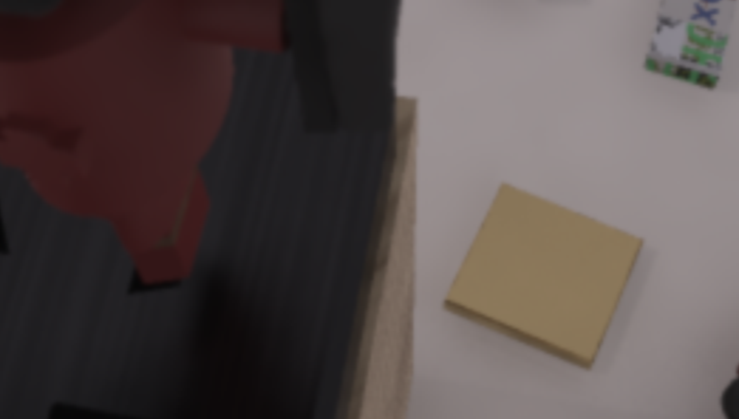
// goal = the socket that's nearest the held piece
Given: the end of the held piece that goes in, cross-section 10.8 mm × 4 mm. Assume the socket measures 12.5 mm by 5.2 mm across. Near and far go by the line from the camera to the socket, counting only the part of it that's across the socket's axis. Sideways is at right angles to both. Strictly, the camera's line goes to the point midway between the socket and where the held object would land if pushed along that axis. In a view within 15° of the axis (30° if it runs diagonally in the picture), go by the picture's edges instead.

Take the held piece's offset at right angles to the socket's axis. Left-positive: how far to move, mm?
2 mm

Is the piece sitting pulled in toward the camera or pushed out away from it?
Pulled in toward the camera, 4 mm.
